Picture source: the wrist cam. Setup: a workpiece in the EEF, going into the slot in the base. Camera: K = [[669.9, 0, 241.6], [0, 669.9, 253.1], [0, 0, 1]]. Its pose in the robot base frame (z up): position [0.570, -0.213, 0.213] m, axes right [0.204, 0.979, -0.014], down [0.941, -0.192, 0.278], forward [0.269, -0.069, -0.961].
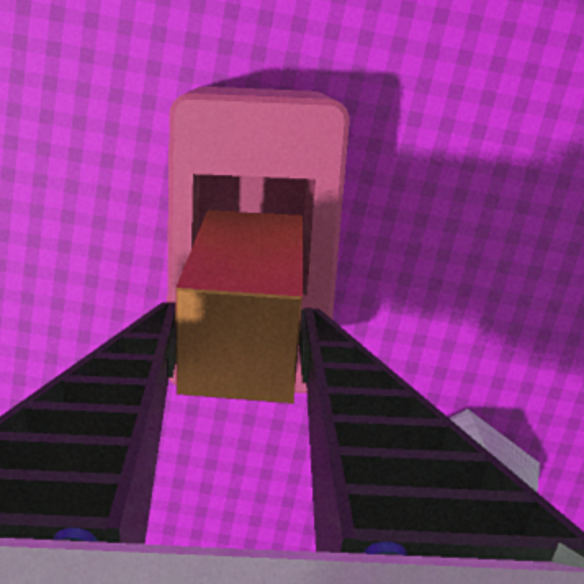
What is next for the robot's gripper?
Tilt the workpiece's rear end 4 deg right and 6 deg to the near side, pivoting on its tip. Move the workpiece 0.0043 m to the near side. Then slide it straight in.
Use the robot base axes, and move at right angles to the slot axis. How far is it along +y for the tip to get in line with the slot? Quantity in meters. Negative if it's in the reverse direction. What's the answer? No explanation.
0.0005
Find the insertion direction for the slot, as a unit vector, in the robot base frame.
[0.00, 0.00, -1.00]
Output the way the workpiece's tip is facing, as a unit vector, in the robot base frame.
[-0.09, 0.09, -0.99]
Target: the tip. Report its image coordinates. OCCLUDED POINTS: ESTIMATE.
(252, 255)
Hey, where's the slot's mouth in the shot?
(251, 235)
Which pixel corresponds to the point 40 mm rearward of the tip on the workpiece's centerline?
(239, 331)
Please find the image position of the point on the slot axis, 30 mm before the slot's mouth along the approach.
(251, 270)
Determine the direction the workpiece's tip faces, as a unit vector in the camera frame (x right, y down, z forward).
[0.08, -0.38, 0.92]
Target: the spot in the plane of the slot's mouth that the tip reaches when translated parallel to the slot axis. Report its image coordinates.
(252, 251)
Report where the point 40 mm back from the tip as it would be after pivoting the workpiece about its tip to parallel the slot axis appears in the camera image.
(253, 312)
